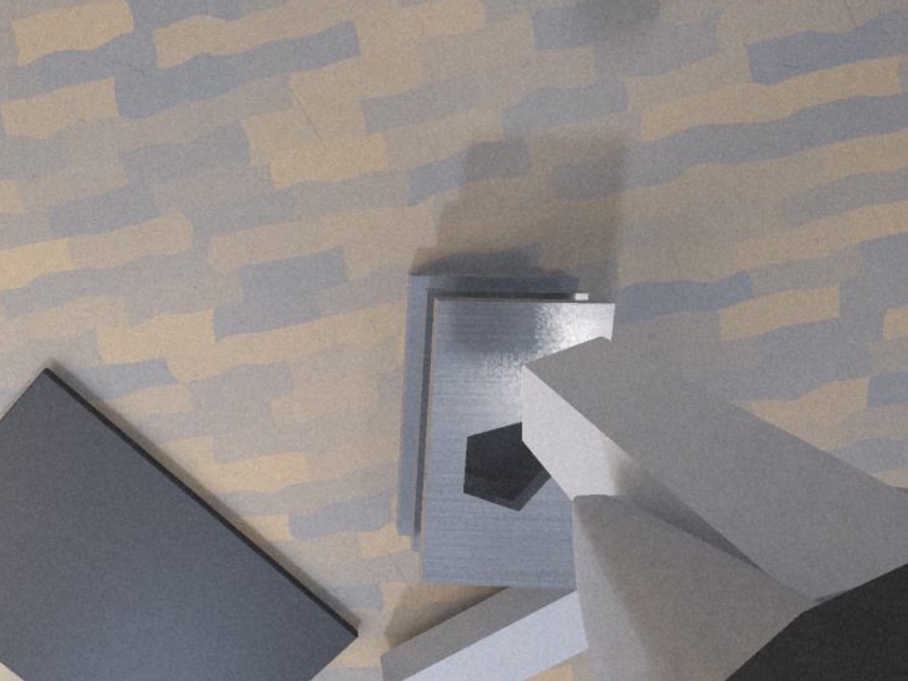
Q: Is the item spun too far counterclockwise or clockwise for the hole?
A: Counterclockwise

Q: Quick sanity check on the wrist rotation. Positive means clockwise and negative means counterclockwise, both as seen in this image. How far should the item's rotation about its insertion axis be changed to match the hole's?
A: 5°

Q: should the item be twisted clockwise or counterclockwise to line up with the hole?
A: clockwise

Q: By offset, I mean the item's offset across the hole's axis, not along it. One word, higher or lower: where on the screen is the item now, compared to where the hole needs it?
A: higher

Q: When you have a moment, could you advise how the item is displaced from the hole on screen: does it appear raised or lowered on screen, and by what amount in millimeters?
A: Raised, 32.0 mm

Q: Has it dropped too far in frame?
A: No
